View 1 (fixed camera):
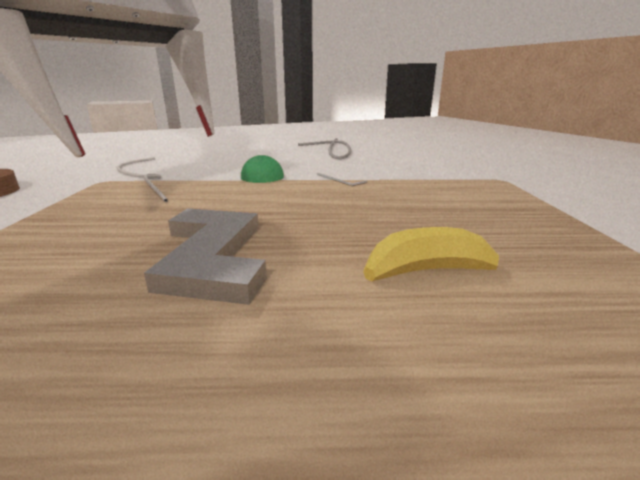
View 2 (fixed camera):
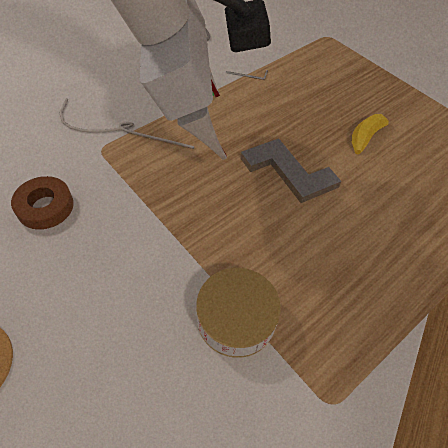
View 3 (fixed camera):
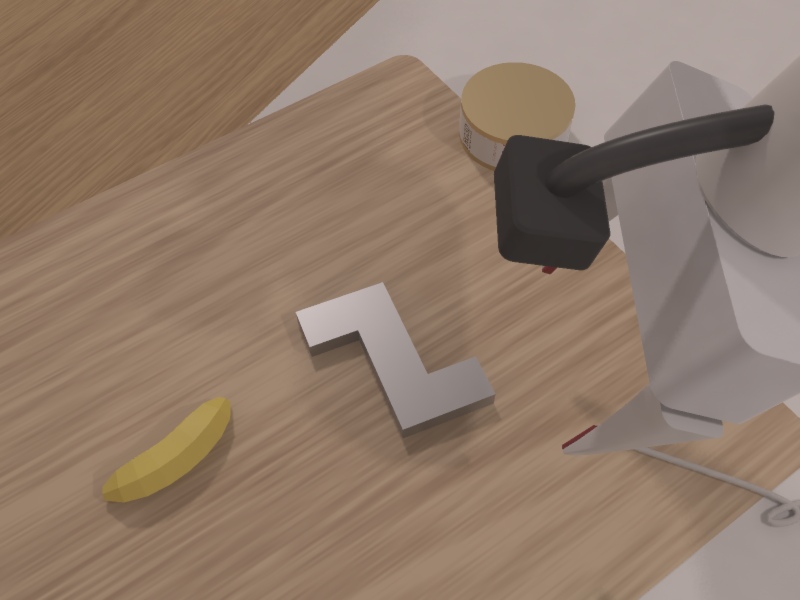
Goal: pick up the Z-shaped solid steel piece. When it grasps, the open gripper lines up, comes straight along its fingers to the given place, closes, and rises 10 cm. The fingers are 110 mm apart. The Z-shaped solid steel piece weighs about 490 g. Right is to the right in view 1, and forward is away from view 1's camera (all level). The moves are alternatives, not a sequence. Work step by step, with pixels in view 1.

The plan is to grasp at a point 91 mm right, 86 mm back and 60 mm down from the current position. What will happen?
Open fingertips: (186, 295) and (304, 231)
Their height above the table: 3 mm
Way in: a finger hits the Z-shaped solid steel piece at (173, 276).
Answer: A finger hits the Z-shaped solid steel piece on the way in.

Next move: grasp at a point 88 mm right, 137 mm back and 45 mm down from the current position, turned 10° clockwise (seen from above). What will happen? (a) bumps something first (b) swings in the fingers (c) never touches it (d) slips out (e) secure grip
Open fingertips: (119, 325) and (307, 245)
Their height above the table: 17 mm
Way in: clear.
Between the pads: nothing. They close 3 mm short of it.
Answer: c

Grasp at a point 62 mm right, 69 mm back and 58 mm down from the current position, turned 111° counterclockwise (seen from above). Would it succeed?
Open fingertips: (149, 237) and (292, 251)
Their height above the table: 5 mm
Way in: clear.
The fingers overlap it by 11 mm from their tips.
Width at the pads: 28 mm
Once gripped, the pads press on it head-on.
Weight: about 490 g
Center of mass: (212, 246)
The pads can hold that.
Answer: Yes
